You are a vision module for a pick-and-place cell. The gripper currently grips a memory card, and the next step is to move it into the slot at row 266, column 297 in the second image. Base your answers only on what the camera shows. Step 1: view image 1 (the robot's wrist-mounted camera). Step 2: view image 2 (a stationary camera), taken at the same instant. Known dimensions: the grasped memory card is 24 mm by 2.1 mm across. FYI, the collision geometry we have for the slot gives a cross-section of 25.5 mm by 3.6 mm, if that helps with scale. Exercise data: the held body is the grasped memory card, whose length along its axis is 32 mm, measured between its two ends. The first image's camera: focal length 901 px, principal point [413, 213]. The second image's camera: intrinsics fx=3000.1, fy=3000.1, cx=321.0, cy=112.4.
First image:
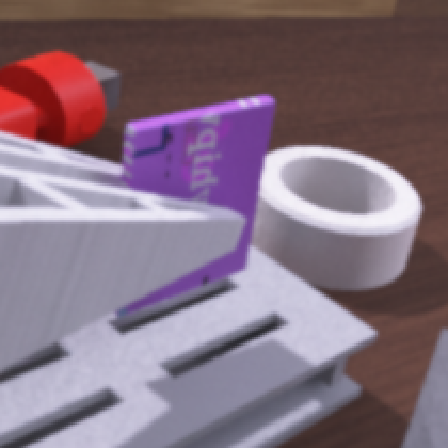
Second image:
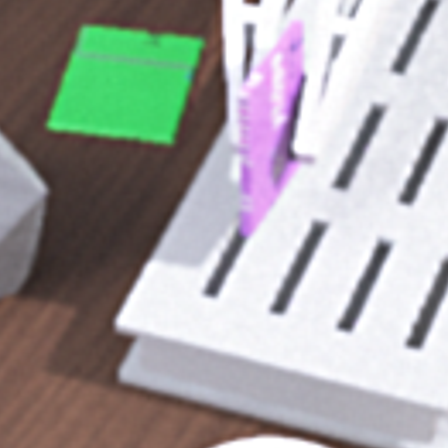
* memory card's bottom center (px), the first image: [181, 289]
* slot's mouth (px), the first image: [177, 303]
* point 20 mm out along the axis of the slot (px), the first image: [194, 202]
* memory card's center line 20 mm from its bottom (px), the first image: [196, 183]
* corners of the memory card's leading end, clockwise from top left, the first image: [110, 310], [237, 264], [245, 270], [118, 318]
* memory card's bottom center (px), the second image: [274, 197]
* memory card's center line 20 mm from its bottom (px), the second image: [272, 110]
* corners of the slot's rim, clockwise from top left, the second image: [311, 217], [330, 222], [283, 316], [264, 311]
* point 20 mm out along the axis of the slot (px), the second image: [298, 185]
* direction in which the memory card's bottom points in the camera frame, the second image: [0.00, 0.79, 0.61]
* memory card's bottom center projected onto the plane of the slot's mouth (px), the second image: [274, 234]
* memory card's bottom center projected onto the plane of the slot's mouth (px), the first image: [174, 336]

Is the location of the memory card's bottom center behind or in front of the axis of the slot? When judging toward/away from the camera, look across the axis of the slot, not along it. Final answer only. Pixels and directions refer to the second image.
behind

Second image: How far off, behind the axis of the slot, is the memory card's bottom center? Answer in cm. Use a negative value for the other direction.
0.8

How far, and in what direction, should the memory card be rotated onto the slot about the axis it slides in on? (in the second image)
4 degrees counterclockwise

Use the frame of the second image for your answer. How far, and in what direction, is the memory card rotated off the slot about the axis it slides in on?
4 degrees clockwise

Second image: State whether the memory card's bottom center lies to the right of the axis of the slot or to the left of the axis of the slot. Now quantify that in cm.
0.4 cm left

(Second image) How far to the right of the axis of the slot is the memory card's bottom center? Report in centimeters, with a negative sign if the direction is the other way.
-0.4

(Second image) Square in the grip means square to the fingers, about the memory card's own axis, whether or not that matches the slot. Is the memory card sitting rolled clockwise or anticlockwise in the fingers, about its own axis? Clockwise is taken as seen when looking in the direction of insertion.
clockwise

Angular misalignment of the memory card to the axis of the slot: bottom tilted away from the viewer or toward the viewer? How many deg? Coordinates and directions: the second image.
4° toward

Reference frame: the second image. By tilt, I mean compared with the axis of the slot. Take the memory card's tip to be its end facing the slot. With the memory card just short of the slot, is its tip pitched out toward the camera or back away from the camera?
Out toward the camera
